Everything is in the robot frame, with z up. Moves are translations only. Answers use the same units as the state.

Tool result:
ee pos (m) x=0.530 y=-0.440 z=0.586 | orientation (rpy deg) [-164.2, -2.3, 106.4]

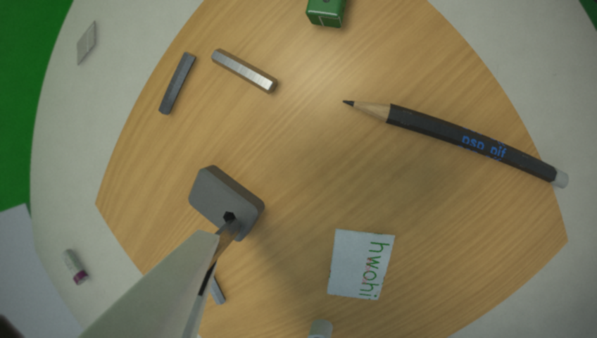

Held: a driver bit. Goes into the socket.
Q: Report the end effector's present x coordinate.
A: 0.530 m
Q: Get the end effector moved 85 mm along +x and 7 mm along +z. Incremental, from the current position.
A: x=0.085 y=0.000 z=0.007
